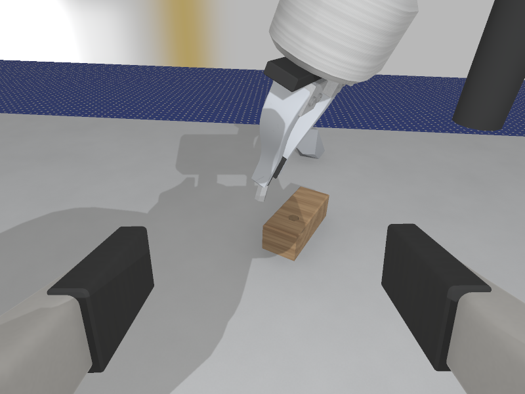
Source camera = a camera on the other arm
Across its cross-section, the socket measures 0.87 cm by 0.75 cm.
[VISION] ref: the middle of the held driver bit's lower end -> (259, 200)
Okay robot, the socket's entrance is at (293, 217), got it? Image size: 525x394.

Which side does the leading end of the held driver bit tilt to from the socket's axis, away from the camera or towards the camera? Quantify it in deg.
Unclear from this view: probably between 17 degrees towards and 11 degrees away. A closer look or another angle would help.
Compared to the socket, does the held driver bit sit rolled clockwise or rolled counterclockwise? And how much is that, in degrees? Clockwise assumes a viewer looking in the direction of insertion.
Hard to tell from this view: probably between 38 degrees clockwise and 1 degree counterclockwise. I'd look again from closer, or from another side.
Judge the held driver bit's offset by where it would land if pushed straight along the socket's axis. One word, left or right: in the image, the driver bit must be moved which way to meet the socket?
right
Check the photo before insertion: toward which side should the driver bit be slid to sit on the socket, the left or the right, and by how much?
The right, 25.9 mm
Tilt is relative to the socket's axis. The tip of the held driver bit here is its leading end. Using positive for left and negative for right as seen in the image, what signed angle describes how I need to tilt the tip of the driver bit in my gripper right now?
-12°
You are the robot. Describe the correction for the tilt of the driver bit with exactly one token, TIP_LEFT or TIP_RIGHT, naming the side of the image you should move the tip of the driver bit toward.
TIP_RIGHT
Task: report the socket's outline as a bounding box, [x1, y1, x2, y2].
[288, 214, 298, 221]
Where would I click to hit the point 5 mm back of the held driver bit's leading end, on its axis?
(261, 193)
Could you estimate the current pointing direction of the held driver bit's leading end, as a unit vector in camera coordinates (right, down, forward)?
[-0.25, 0.91, 0.34]
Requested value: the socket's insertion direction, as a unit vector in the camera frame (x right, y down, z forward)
[-0.03, 0.85, 0.53]
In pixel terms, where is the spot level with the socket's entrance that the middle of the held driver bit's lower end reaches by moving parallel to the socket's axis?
(259, 218)
